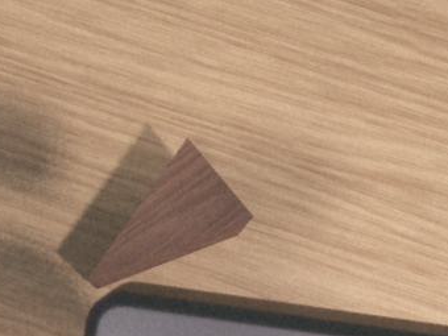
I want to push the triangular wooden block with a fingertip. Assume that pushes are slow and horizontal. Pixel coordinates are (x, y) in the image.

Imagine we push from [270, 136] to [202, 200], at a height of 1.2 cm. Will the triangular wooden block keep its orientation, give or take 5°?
Yes.
